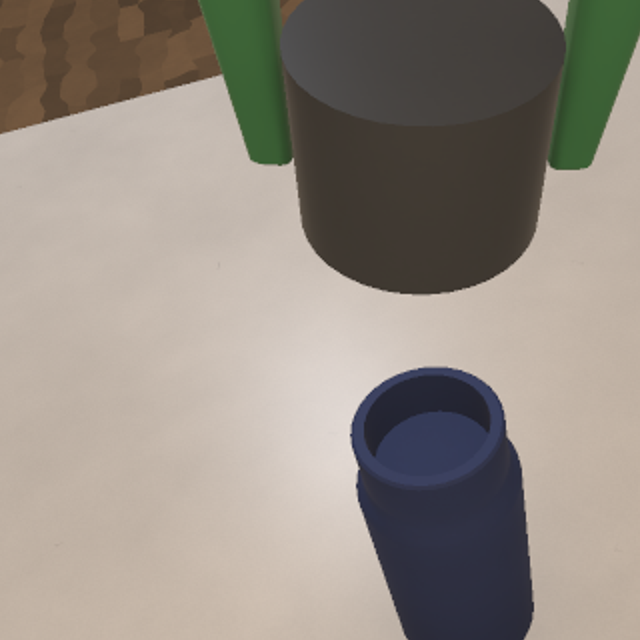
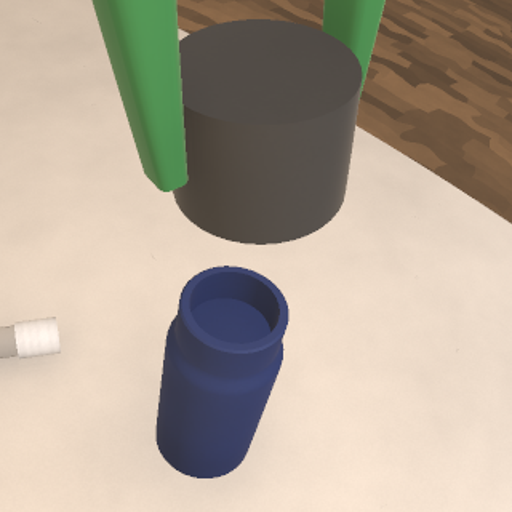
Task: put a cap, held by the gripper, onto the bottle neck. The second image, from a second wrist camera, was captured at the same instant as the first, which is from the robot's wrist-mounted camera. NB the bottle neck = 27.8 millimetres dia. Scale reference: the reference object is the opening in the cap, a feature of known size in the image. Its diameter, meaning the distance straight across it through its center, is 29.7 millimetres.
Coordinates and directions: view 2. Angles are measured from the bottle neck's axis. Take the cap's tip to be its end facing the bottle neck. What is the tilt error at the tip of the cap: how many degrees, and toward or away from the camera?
3.7° away from the camera

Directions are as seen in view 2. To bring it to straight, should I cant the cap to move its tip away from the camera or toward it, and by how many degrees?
Tip toward the camera, 3.7°

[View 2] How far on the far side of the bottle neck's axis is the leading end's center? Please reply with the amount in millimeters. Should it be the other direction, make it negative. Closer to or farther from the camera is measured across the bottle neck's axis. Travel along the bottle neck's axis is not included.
-6

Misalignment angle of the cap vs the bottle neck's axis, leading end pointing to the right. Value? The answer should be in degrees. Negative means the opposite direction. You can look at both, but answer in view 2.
9.0

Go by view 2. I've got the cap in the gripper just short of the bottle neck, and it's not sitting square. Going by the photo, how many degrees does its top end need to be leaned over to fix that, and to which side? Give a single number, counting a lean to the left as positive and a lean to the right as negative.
-9.0°

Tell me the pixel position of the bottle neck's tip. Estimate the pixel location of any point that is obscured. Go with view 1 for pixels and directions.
(426, 423)

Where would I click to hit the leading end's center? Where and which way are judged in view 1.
(419, 209)

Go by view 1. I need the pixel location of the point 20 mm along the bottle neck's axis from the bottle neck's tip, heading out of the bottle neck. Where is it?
(410, 346)

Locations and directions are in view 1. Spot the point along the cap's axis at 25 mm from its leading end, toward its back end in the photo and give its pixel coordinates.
(422, 48)

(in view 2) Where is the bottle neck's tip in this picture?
(234, 306)

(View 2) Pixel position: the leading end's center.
(259, 181)

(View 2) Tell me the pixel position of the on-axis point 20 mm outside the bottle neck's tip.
(248, 251)

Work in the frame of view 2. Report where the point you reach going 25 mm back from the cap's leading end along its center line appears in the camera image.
(261, 72)

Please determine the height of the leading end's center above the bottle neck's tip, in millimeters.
45 mm

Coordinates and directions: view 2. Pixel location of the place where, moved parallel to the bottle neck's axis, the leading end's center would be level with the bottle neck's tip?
(225, 321)

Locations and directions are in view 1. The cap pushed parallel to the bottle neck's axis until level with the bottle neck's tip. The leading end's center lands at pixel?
(453, 408)
